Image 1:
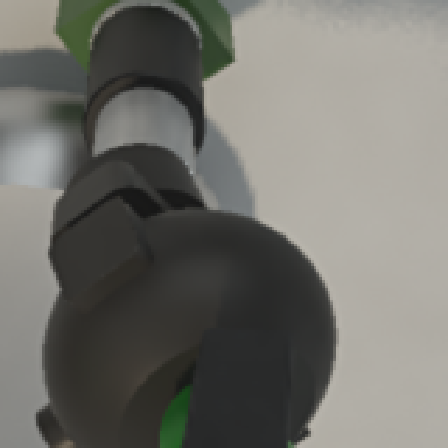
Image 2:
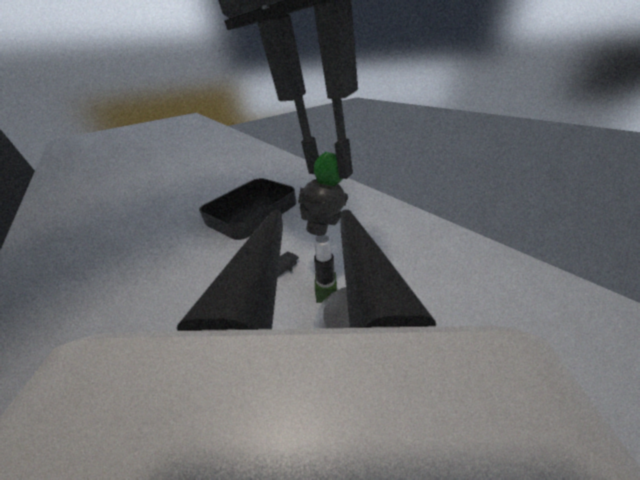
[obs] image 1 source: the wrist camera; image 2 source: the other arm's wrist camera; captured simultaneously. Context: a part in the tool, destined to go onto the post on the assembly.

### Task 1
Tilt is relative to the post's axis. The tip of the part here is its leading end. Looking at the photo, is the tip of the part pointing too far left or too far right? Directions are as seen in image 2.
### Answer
It's pointing too far left.

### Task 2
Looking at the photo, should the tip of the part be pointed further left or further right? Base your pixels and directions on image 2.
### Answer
It should be pointed further right.

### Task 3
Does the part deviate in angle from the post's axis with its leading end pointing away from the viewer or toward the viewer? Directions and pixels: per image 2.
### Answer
Toward

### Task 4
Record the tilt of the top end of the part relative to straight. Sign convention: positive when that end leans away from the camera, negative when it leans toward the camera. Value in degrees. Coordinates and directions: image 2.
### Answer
7°

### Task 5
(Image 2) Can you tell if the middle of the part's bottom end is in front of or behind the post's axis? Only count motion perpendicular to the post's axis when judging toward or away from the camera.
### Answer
Behind

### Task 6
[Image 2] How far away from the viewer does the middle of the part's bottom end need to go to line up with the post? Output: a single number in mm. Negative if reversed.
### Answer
-1
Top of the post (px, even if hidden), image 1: [143, 195]
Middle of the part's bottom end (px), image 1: [128, 198]
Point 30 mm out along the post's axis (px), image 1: [141, 284]
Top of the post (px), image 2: [322, 238]
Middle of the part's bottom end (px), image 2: [316, 230]
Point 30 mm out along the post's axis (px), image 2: [320, 216]
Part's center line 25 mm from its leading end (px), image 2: [321, 209]
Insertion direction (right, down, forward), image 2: [0.06, 0.78, 0.63]
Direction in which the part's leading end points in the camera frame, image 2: [-0.21, 0.84, 0.51]
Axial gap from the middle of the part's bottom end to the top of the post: 11 mm
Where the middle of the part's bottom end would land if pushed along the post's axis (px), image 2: [317, 238]
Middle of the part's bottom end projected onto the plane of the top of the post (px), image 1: [129, 168]

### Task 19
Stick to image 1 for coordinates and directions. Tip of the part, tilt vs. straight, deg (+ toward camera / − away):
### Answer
8°

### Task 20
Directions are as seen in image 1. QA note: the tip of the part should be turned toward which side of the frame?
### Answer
Right

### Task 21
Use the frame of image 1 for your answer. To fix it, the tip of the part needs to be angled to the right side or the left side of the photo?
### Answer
It needs to be angled to the right side.
